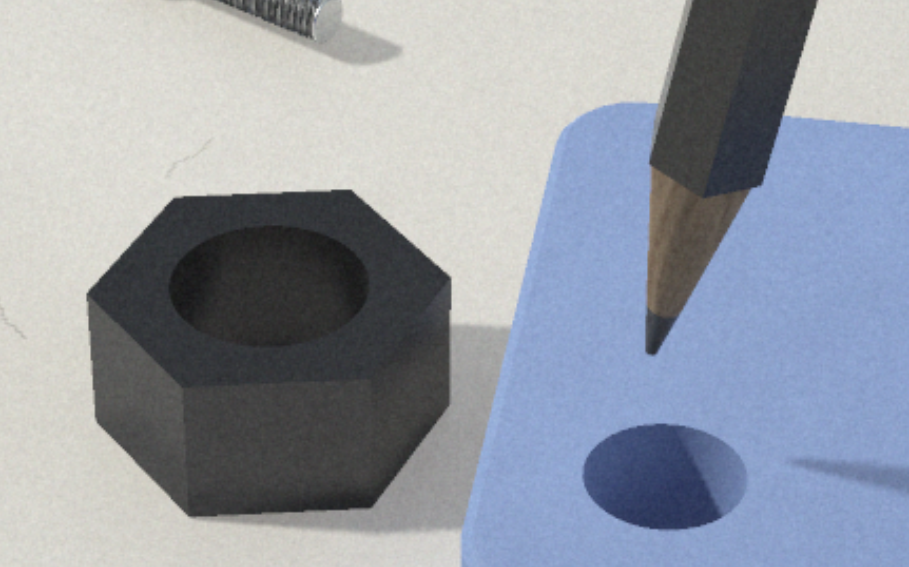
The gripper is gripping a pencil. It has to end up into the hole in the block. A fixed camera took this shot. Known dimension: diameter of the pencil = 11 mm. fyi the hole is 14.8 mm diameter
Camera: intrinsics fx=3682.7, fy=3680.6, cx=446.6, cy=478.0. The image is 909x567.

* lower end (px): [651, 351]
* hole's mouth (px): [665, 476]
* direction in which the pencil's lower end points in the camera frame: [-0.14, 0.63, 0.77]
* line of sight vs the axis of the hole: 50°
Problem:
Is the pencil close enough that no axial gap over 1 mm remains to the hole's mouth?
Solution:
no
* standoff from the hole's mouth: 11.2 mm
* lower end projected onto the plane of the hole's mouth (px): [646, 448]
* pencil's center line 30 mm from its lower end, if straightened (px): [666, 65]
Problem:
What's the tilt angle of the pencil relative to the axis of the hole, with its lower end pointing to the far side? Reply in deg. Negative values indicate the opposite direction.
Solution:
10
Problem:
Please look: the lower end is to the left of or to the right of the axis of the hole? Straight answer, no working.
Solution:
left
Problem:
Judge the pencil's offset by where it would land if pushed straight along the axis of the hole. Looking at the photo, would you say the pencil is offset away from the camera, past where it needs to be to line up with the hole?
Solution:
Yes
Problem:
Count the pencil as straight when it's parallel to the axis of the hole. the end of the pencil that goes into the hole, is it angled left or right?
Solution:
left
